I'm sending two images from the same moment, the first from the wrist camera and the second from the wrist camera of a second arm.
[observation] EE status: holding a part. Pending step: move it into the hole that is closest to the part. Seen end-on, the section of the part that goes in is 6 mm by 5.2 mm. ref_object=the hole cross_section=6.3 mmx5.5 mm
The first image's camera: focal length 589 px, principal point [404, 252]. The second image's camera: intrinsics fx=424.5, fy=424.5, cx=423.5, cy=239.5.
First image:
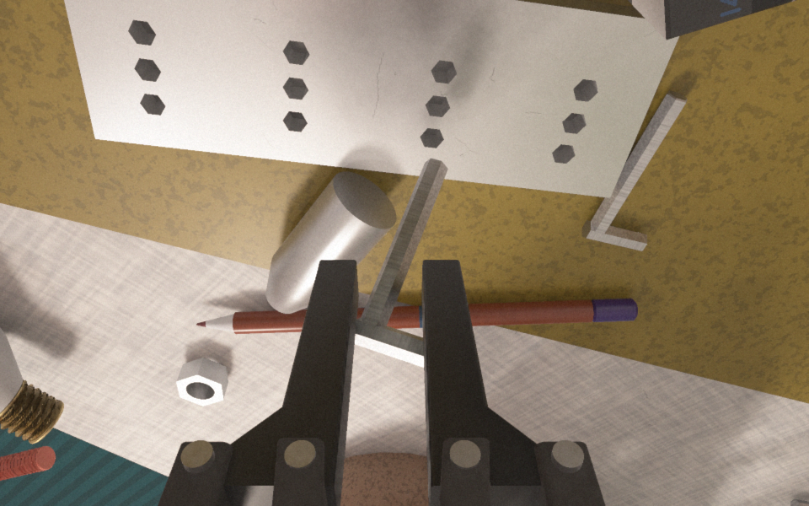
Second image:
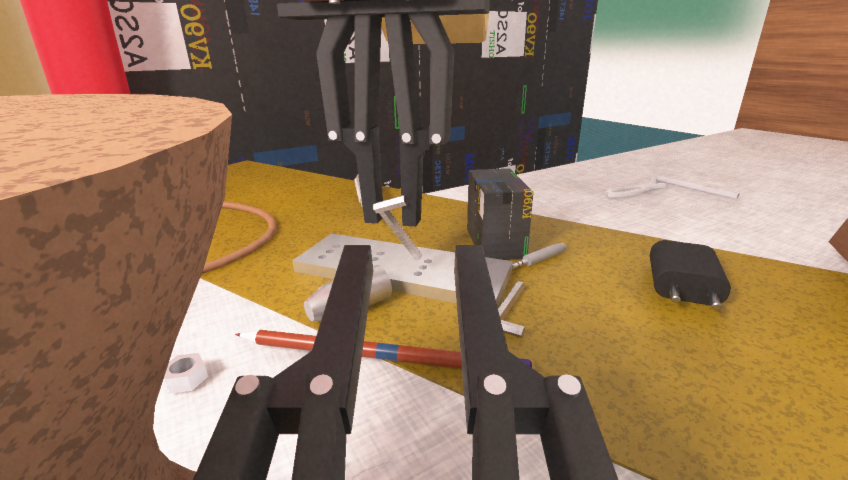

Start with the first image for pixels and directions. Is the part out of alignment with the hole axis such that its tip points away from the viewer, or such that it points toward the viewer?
Toward
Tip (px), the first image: [436, 164]
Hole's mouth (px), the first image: [431, 138]
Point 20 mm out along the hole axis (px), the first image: [435, 180]
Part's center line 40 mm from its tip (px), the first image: [377, 312]
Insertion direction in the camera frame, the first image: [0.00, -0.64, 0.77]
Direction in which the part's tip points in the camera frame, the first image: [0.34, -0.86, 0.39]
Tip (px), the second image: [418, 257]
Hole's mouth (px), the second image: [417, 273]
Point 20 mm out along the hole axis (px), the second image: [417, 244]
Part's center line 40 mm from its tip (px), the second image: [385, 213]
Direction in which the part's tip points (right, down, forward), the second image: [0.45, 0.63, 0.64]
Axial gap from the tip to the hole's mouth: 12.0 mm
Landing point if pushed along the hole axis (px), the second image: [418, 274]
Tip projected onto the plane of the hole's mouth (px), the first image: [434, 140]
